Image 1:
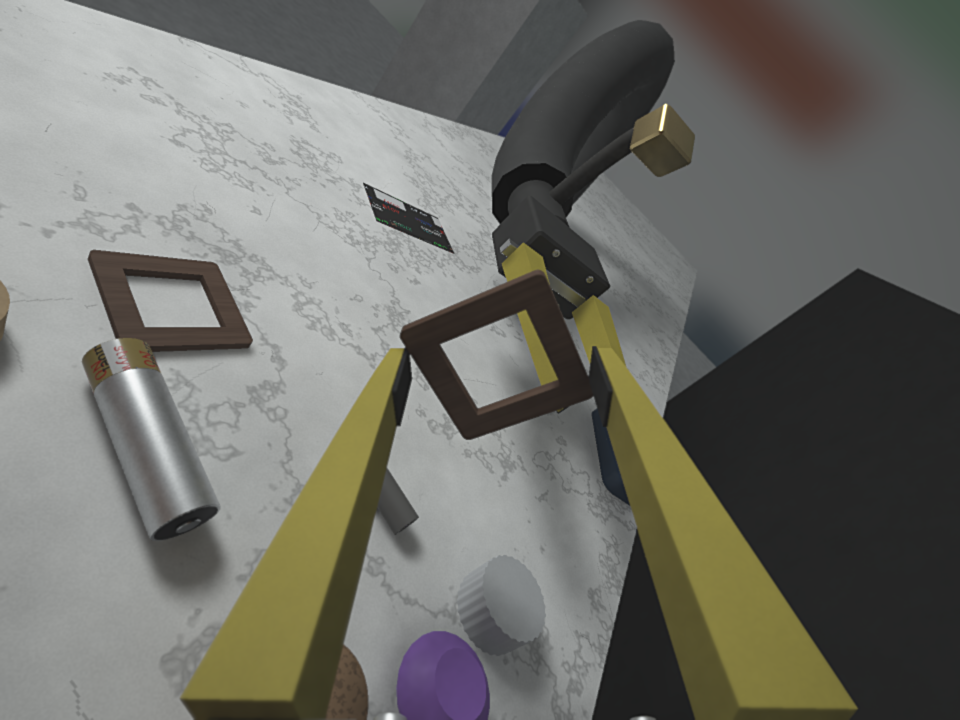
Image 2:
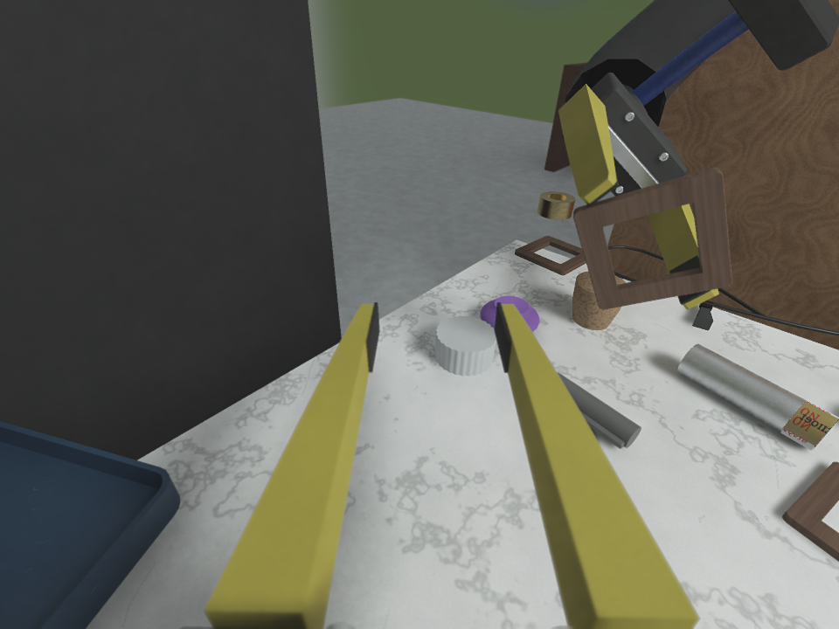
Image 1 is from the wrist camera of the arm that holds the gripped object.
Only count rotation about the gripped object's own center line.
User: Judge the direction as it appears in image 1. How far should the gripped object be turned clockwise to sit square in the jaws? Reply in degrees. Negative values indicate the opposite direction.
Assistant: 25
